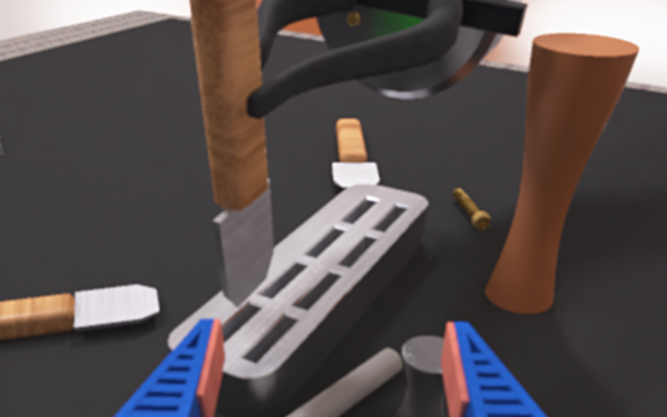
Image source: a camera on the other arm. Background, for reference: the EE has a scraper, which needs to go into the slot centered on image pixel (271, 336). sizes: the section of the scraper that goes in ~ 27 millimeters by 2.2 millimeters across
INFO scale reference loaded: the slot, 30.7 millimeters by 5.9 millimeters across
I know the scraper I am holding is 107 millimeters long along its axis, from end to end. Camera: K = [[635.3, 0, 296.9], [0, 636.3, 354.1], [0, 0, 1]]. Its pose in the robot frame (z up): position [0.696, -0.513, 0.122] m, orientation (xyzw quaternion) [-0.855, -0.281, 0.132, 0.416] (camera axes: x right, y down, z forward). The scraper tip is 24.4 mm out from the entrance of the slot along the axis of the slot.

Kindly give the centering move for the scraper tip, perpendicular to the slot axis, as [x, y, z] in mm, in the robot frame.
[-0.4, 10.5, 0.0]
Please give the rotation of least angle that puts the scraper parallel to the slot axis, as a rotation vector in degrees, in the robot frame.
[-6, -2, 0]
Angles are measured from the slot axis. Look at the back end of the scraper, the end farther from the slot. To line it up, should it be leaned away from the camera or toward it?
Away
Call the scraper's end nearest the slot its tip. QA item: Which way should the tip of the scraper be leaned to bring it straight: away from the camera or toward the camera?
The tip should be leaned 5.6° toward the camera.
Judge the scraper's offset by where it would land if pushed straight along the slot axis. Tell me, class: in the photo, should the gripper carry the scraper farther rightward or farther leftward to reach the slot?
It should carry it farther rightward.
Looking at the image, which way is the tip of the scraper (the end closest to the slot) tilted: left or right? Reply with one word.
right
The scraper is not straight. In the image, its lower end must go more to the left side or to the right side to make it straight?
left
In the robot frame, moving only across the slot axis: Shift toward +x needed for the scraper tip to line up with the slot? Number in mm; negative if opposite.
-0.4
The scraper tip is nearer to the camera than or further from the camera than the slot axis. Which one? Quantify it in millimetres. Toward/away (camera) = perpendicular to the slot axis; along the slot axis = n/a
Nearer, 8.3 mm
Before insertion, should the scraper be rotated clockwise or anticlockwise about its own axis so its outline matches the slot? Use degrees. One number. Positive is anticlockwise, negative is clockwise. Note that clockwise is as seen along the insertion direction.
0.1
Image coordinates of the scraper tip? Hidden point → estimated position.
(251, 292)
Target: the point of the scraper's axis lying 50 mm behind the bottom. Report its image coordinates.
(237, 149)
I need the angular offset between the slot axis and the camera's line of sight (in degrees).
53.4°
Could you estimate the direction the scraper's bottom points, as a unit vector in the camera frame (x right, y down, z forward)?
[0.03, 0.72, 0.69]
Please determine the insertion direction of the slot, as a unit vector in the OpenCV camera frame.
[-0.01, 0.79, 0.62]
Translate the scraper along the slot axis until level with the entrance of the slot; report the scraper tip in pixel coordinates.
(253, 350)
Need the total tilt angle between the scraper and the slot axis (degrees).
6.0°
